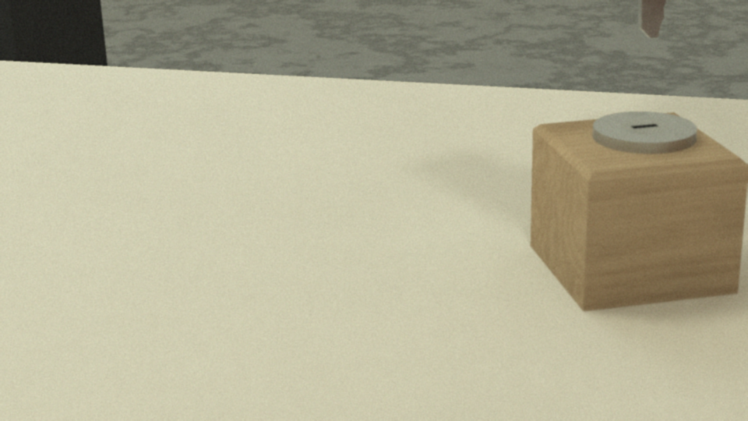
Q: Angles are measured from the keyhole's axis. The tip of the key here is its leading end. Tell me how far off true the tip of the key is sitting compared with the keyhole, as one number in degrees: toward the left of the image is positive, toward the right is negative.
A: -3°
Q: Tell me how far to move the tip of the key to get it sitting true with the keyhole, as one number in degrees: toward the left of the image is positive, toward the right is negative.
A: 3°
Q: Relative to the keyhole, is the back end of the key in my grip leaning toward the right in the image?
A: No
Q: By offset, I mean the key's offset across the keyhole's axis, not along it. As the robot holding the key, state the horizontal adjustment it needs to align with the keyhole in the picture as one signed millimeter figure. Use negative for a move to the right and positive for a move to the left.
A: +0.9 mm
